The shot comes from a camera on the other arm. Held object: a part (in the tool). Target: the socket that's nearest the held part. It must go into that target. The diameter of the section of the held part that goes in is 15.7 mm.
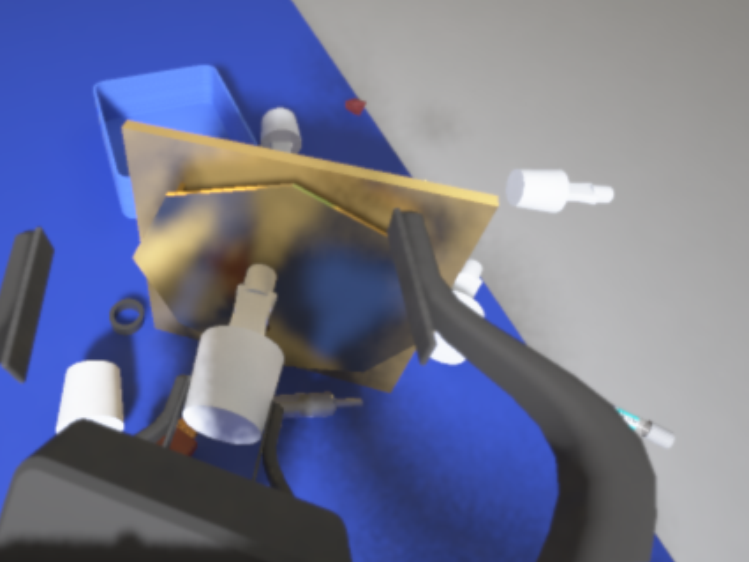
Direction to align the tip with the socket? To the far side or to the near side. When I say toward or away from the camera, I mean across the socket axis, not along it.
far side

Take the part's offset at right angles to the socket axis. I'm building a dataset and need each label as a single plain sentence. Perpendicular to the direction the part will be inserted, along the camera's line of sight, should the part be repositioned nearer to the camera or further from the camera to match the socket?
It should be repositioned further from the camera.

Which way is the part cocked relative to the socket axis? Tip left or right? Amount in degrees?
1° left

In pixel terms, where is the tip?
(262, 273)

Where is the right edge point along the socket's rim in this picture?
(277, 279)

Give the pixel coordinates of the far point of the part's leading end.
(259, 280)

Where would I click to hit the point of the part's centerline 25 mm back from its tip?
(251, 311)

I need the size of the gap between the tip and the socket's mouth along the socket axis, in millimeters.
1.8

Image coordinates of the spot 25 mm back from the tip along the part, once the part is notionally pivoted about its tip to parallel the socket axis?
(250, 312)

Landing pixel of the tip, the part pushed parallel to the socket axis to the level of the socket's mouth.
(262, 270)
